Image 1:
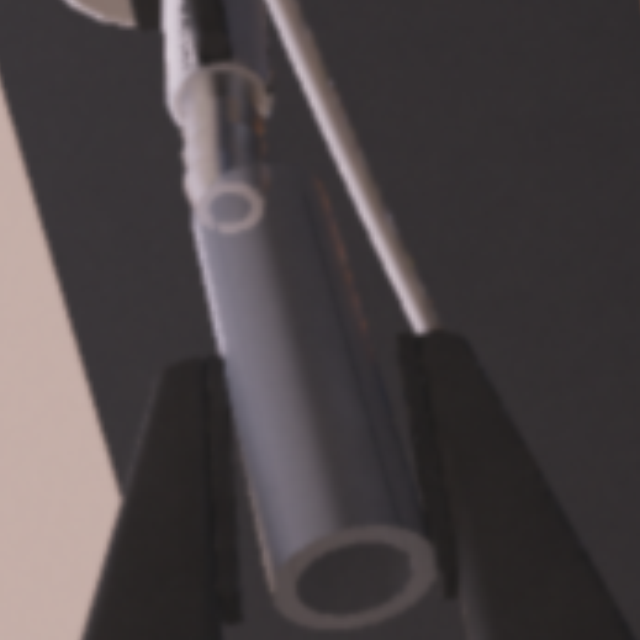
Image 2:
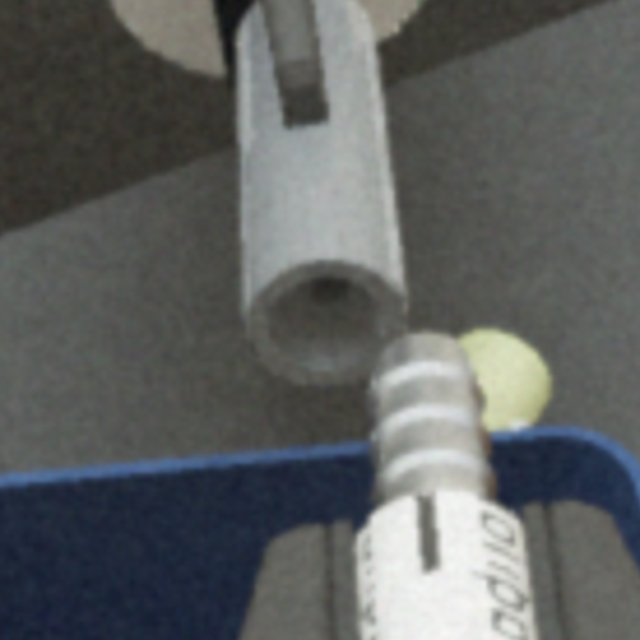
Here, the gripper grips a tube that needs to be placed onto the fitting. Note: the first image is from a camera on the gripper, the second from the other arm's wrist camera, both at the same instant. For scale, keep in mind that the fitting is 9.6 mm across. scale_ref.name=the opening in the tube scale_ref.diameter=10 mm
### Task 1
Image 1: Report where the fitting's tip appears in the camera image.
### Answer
(229, 208)
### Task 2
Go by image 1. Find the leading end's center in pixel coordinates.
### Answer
(260, 213)
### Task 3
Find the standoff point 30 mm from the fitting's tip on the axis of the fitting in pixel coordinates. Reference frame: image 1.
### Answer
(246, 415)
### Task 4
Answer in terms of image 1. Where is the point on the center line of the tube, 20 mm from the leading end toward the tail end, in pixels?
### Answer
(296, 350)
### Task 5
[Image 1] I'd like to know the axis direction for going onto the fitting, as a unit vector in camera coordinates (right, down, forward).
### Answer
[-0.08, -0.74, 0.67]
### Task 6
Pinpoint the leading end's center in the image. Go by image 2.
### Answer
(326, 324)
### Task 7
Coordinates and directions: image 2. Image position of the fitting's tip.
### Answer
(422, 366)
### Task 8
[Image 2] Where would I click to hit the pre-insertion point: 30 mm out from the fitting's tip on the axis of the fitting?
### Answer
(401, 132)
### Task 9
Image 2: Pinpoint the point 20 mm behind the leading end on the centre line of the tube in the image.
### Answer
(317, 193)
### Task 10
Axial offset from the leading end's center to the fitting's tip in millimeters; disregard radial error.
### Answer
9.9 mm
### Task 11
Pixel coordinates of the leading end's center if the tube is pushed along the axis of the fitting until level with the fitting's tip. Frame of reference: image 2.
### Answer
(330, 407)
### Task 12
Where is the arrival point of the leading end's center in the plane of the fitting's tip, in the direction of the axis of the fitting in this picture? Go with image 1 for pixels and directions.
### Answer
(254, 150)
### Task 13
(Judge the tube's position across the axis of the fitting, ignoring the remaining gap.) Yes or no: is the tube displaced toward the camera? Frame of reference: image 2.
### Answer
No
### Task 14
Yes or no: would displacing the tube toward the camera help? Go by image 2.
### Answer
Yes
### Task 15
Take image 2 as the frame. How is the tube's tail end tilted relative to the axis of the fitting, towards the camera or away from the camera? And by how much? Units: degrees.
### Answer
6 degrees away
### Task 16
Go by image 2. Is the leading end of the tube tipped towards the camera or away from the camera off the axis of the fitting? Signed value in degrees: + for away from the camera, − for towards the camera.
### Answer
-6
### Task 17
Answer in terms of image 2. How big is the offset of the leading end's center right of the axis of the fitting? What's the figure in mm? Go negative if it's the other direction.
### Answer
-7.7
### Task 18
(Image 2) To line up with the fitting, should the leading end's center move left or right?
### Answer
Right
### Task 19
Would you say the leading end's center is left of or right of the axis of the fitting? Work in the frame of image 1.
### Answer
Right
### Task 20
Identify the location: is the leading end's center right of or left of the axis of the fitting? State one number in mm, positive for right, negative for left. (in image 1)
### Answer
+3.2
